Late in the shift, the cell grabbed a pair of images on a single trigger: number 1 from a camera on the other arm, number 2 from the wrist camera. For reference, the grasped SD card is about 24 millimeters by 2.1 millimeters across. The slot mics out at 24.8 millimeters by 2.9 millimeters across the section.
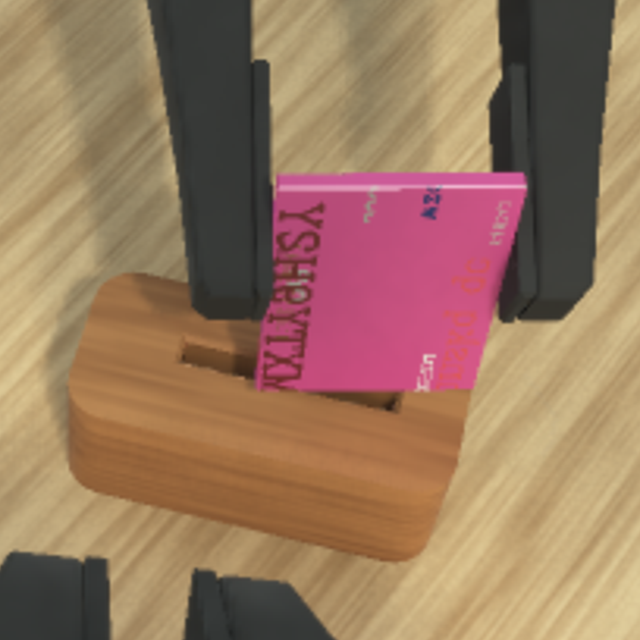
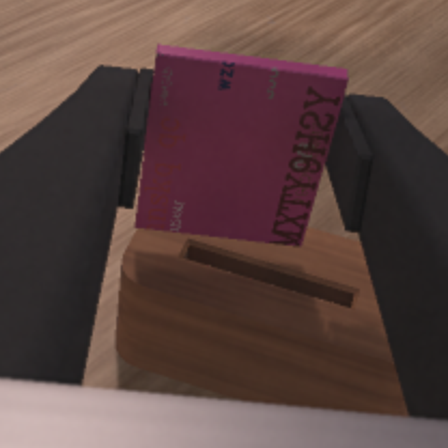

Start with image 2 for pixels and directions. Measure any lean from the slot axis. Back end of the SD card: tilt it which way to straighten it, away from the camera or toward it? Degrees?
Away from the camera, 4.5°

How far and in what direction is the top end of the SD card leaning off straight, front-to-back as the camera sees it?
4.5° toward the camera

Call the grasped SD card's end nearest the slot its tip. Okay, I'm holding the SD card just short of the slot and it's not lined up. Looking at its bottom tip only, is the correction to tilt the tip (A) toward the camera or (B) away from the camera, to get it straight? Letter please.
A

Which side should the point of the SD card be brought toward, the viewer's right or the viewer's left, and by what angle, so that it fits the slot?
The viewer's right, 2.0°

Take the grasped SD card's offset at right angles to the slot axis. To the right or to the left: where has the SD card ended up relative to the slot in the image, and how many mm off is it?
To the left, 8 mm

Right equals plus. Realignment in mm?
8 mm

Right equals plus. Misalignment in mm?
-8 mm

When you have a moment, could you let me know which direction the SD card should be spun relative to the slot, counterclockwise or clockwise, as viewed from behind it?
Clockwise

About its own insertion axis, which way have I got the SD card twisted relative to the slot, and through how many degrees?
Counterclockwise, through 15.1 degrees.

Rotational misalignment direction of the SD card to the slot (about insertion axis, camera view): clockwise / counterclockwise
counterclockwise

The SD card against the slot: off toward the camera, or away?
away

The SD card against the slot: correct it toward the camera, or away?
toward the camera
